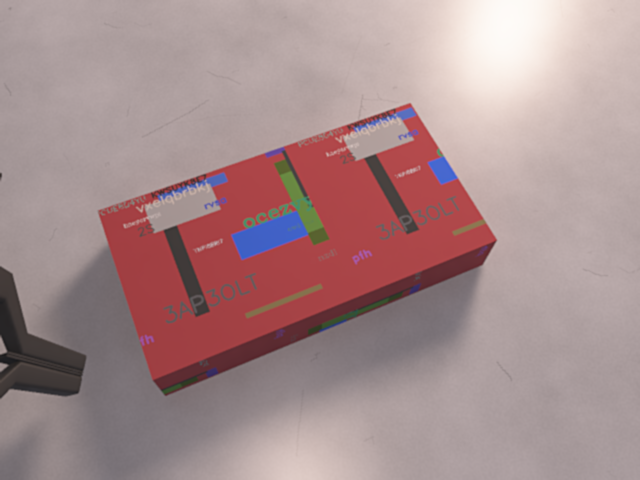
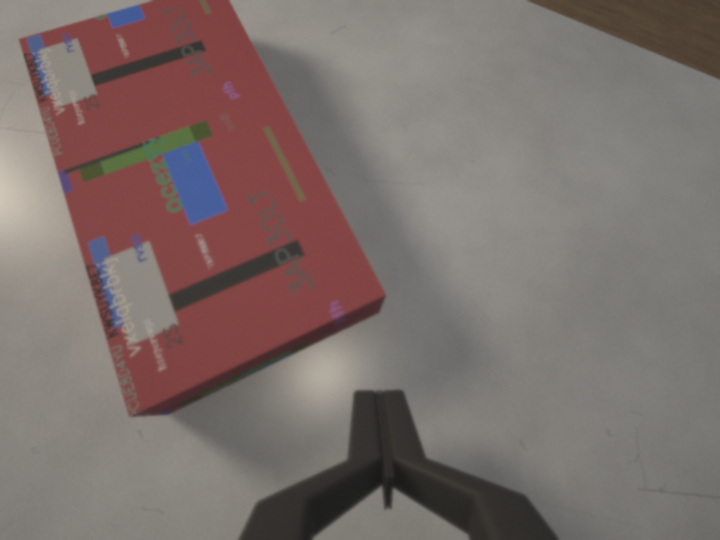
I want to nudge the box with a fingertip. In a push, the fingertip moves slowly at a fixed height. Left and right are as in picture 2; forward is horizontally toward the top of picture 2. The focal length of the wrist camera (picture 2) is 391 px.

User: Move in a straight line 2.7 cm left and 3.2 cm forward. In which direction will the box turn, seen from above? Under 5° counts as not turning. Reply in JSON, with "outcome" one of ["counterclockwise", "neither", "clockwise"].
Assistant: {"outcome": "neither"}

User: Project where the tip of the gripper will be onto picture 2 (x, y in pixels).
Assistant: (288, 294)
